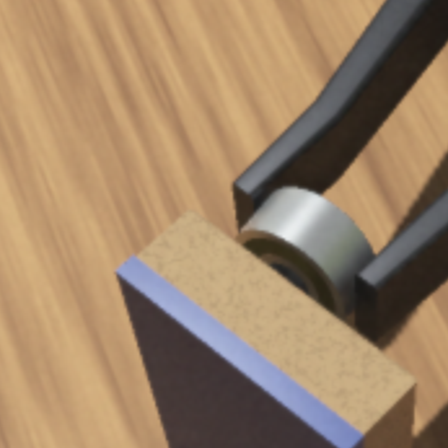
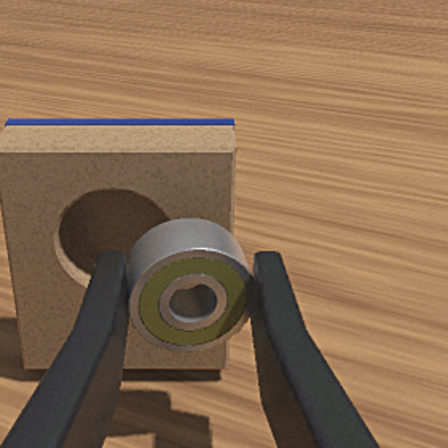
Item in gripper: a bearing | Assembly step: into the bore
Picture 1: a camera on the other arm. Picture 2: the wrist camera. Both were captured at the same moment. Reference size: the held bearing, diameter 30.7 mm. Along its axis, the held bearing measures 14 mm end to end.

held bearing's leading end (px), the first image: (287, 283)
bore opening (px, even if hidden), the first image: (311, 364)
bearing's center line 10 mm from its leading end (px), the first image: (312, 252)
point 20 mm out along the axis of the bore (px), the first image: (372, 305)
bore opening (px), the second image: (115, 243)
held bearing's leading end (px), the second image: (184, 270)
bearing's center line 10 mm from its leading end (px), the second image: (190, 293)
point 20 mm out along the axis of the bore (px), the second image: (107, 284)
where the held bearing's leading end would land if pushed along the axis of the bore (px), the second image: (185, 246)
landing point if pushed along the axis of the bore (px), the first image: (249, 318)

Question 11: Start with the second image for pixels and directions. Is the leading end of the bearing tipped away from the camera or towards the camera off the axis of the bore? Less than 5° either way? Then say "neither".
neither

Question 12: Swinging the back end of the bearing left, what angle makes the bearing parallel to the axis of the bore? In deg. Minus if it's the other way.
9

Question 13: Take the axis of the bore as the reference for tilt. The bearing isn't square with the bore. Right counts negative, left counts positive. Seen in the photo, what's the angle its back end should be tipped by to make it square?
9°

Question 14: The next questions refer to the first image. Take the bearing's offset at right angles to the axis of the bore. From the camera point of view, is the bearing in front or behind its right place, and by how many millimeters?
Behind, 8.8 mm

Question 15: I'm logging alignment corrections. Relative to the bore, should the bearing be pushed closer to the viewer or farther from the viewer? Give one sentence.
It should be pushed closer to the viewer.
